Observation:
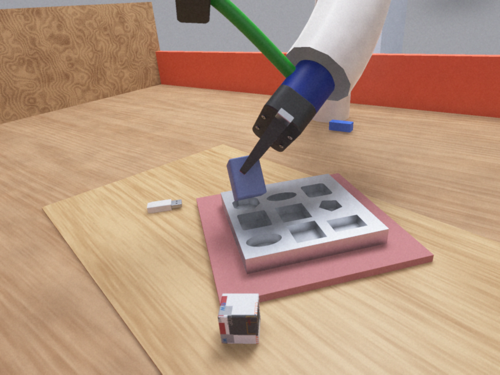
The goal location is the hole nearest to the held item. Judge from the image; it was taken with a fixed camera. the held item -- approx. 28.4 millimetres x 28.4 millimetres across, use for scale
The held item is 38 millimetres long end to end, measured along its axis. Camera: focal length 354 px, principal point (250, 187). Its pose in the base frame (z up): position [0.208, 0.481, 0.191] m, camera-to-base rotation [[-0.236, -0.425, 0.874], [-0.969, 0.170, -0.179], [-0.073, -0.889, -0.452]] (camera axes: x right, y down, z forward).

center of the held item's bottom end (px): (250, 197)
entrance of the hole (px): (254, 219)
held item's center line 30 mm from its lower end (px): (243, 166)
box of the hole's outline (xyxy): [236, 209, 272, 230]
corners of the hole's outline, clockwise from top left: (236, 215), (264, 209), (272, 224), (242, 230)
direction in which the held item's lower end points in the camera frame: [0.22, 0.97, -0.09]
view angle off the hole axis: 58°
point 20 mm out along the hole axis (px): (252, 201)
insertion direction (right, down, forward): [0.07, 0.89, 0.45]
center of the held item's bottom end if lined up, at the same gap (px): (252, 200)
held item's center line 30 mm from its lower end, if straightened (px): (247, 168)
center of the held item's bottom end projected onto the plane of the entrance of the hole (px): (251, 215)
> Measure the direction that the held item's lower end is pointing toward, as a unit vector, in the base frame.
[-0.55, -0.03, -0.84]
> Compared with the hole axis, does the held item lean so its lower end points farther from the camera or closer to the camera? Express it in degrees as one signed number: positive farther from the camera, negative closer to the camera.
-32
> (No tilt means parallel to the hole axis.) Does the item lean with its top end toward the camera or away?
away
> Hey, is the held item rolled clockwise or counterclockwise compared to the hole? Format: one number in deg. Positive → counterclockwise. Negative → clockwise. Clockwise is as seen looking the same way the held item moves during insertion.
0
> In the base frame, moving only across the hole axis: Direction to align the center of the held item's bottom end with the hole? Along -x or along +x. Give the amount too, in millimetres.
-x, 8.0 mm
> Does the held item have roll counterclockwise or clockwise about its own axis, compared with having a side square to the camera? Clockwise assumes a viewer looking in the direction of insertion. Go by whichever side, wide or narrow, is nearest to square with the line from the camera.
counterclockwise
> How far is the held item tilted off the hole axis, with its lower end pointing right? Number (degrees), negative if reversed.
8
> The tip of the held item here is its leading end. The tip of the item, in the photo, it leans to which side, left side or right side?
right
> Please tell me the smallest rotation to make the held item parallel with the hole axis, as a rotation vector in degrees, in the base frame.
[2, -33, 0]
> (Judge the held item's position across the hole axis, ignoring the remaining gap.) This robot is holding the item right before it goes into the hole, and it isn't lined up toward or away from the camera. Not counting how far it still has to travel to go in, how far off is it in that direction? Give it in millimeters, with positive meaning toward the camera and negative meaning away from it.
-7.7 mm
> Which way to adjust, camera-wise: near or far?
Near.
